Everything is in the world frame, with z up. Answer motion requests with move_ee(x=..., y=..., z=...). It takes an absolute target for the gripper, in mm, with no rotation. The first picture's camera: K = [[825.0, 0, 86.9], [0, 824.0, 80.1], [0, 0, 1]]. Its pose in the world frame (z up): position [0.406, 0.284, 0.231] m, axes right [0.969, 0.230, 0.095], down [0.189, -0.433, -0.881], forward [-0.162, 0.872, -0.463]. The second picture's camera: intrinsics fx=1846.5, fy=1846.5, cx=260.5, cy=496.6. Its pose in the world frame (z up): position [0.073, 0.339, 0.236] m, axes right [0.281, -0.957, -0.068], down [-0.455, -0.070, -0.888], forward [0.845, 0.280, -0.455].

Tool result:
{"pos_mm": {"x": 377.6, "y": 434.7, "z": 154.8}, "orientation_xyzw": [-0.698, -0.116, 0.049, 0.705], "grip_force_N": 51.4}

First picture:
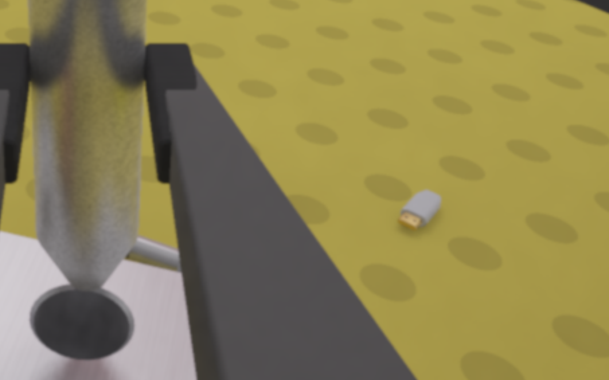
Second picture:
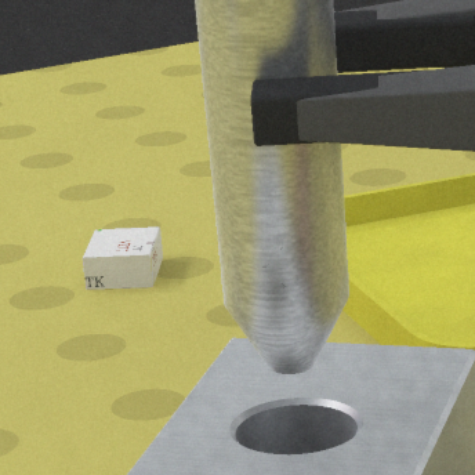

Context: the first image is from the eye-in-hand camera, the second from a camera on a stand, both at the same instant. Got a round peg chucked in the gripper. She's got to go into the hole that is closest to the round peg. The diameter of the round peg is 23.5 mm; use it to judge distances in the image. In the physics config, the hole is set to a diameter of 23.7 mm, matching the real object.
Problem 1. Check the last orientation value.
[-0.698, -0.116, 0.049, 0.705]

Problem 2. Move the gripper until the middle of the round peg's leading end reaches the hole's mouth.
move_ee(x=377.6, y=434.6, z=141.6)
